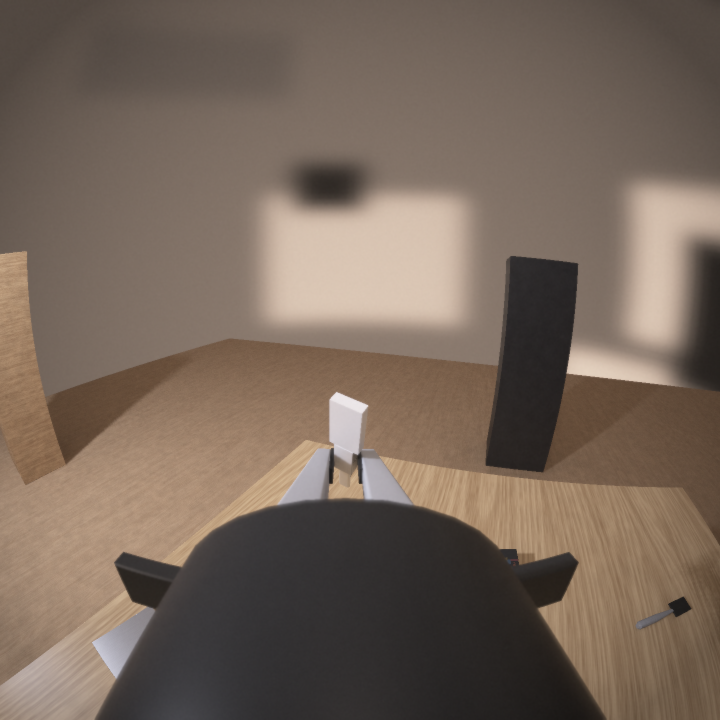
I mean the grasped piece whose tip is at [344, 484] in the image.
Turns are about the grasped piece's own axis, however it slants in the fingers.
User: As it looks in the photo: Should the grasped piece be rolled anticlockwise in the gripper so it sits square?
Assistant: Yes

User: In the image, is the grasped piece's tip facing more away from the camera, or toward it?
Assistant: Away

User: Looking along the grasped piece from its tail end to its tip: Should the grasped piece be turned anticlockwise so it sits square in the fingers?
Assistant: Yes
